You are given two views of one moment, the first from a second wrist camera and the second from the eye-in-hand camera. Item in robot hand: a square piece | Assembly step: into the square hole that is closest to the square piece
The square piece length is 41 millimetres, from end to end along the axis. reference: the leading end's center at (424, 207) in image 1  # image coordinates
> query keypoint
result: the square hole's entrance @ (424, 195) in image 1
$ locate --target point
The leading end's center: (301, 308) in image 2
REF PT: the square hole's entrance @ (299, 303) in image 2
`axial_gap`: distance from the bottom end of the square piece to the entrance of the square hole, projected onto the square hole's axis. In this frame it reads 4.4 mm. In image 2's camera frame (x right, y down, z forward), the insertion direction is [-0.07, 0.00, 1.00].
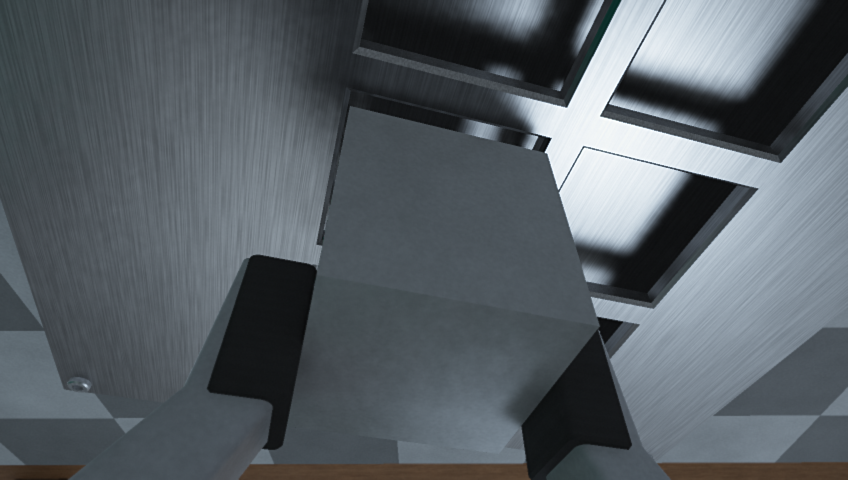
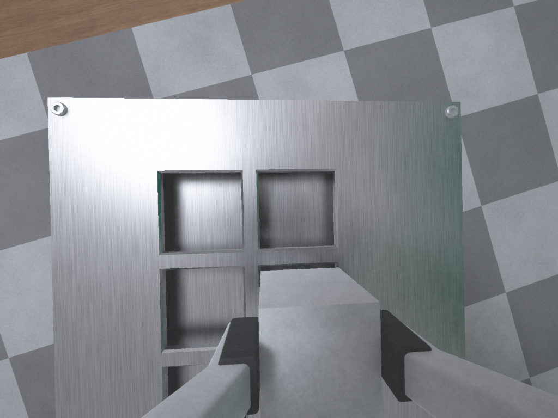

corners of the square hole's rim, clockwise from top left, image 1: (350, 93), (545, 140), (479, 272), (321, 242)
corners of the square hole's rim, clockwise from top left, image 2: (260, 266), (336, 263), (338, 339), (262, 344)
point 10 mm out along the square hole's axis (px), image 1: (424, 227)
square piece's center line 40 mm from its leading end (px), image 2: (321, 365)
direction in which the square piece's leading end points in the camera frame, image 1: [0.00, -0.68, 0.73]
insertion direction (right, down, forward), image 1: [0.00, -0.69, 0.73]
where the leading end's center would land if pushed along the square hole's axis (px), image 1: (424, 194)
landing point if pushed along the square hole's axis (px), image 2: (299, 304)
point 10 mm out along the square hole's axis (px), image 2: (303, 313)
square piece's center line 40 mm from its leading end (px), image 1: (425, 377)
